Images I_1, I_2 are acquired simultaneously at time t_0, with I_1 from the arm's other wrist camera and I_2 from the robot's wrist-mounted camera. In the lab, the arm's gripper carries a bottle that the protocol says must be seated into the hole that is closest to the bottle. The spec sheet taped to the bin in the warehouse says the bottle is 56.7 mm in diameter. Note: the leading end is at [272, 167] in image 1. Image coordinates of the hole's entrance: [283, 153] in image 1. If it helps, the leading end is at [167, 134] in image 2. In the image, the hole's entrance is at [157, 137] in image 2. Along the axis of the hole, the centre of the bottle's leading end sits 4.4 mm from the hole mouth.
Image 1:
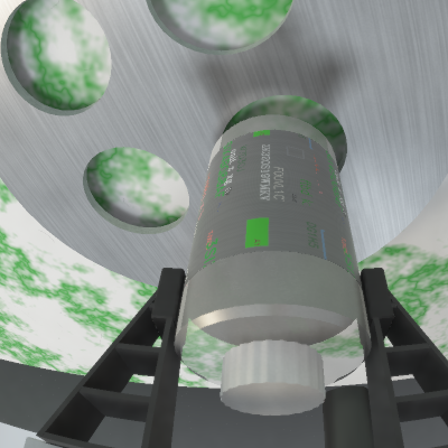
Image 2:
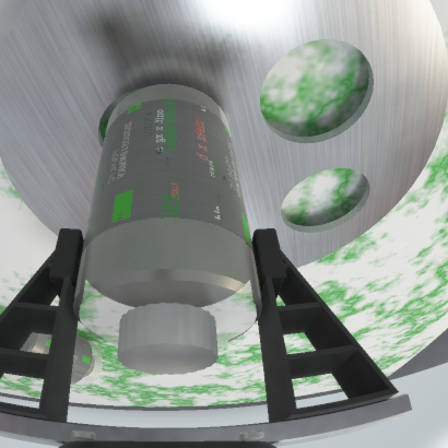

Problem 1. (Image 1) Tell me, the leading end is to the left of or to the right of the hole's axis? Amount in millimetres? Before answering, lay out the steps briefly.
Leading end at [272, 167], hole at [283, 153]
Gap along the axis ≈ 4.4 mm
Pushed straight in, it lands at [272, 162]
Its miss has a component of 11.0 px to the left
Scale that way ≈ 2.2 px/mm
Offset = 11.0 / 2.2 = 5.0 mm
Answer: Left, 5.0 mm
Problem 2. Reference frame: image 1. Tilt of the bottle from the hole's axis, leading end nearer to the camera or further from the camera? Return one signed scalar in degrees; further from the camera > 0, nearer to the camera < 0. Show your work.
Leading end at [272, 167]
50 mm back along its center line: [272, 252]
If it were straight, that would be at [272, 251]
The difference has a component of 1.2 px further from the camera
At about 1.88 px/mm, that's 1.2 / 1.88 = 0.6 mm
Its tail end leans asin(0.6 / 50) = 1° that way, so its leading end points nearer to the camera
Answer: -1
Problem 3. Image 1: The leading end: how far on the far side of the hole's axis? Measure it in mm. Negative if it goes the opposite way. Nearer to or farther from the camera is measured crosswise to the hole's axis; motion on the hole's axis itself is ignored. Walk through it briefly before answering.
Image 1: leading end at [272, 167], hole at [283, 153]
Image 2: leading end at [167, 134], hole at [157, 137]
Let g be the gap along the axis, d the offset away from image 1's camera, and s the offset to the right in image 1
s ≈ -5.0 mm
In image 1 it looks 6.5 mm out along the axis: 0.56 g + 0.83 d + 0.02 s = 6.5
In image 2 it looks -1.4 mm out along the axis: 0.62 g - 0.78 d + 0.05 s = -1.4
Solving: g = 4.4 mm, d = 5.0 mm
Answer: 5.0
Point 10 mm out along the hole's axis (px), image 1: [284, 165]
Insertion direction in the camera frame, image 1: [0.00, -0.60, 0.80]
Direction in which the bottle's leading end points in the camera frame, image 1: [0.00, -0.61, 0.80]
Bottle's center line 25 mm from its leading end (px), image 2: [167, 171]
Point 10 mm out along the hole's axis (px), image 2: [157, 151]
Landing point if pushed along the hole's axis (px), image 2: [167, 129]
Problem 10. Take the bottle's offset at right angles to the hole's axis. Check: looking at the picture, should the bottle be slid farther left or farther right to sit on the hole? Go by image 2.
Farther left
